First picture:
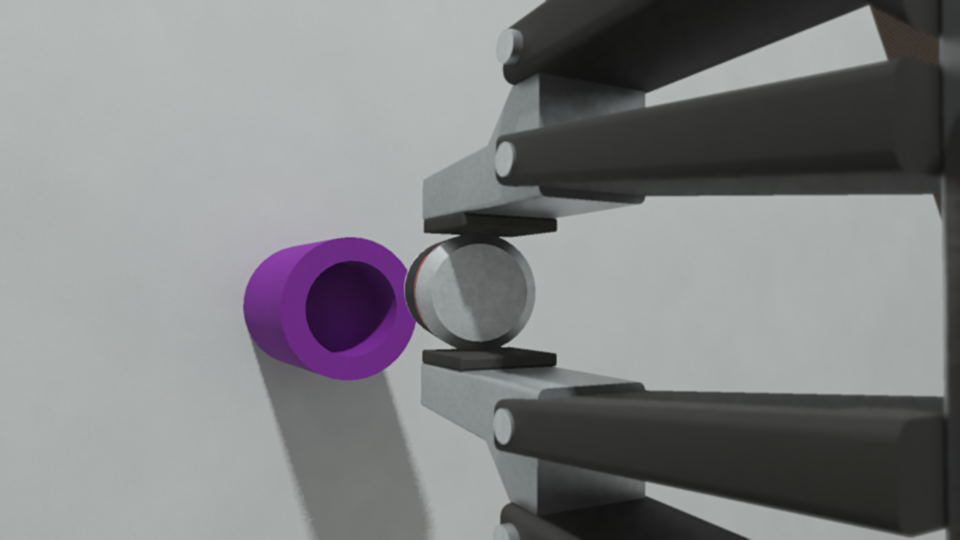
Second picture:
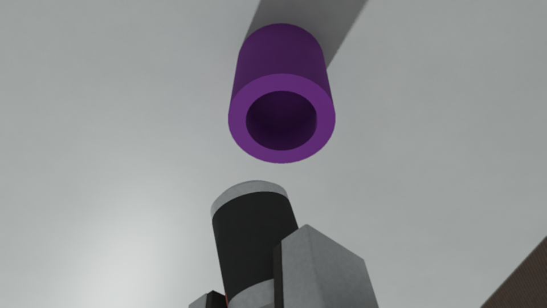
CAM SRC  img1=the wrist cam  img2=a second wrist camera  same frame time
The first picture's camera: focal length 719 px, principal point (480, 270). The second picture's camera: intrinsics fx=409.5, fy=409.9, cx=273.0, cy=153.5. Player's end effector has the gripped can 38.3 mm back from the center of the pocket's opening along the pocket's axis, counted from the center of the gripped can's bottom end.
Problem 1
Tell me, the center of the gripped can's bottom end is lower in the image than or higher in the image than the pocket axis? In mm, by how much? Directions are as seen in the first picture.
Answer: higher, 5.2 mm
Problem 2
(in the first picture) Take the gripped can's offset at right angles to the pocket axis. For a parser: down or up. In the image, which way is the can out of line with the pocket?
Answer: up
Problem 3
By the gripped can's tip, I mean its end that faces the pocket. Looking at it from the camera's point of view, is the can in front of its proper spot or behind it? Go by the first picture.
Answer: behind
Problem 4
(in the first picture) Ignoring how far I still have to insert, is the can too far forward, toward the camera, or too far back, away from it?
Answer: It's too far back.
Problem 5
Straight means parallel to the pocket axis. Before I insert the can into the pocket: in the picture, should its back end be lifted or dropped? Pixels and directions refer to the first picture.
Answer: Lifted
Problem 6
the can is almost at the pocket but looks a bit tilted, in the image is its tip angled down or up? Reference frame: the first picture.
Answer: its tip is angled up.
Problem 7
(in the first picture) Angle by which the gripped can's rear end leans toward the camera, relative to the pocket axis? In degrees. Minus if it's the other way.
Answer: 19.2
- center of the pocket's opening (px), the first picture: (352, 308)
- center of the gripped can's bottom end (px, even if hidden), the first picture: (451, 289)
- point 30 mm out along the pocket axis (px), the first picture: (400, 311)
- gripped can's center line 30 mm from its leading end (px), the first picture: (476, 292)
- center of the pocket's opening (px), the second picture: (281, 122)
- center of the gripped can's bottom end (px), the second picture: (247, 199)
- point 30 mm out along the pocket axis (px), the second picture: (282, 182)
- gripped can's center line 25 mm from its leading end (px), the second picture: (271, 290)
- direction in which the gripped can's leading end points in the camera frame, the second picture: [-0.25, -0.75, 0.61]
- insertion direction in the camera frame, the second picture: [0.01, -0.62, 0.78]
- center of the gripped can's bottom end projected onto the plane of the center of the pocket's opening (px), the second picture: (254, 118)
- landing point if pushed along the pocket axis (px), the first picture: (381, 289)
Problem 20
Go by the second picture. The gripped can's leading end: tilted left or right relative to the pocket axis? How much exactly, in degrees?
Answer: left, 15.3 degrees
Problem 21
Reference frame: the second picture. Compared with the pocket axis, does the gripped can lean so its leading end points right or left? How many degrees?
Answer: left, 15.3 degrees
